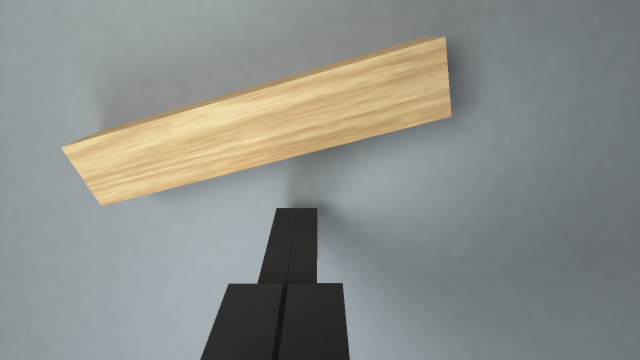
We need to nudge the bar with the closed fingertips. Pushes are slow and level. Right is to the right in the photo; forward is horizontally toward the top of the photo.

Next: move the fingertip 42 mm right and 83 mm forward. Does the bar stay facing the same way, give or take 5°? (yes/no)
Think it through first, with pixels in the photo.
The push goes from (297, 222) to (375, 85).
In the photo, it goes mostly up.
The center of mass is at (257, 124).
The push's line passes right of the center of mass.
Pushing up, right of the center of mass, turns it counterclockwise.
Answer: no

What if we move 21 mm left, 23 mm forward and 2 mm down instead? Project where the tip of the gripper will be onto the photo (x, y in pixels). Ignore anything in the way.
(261, 187)

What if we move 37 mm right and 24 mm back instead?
(354, 252)
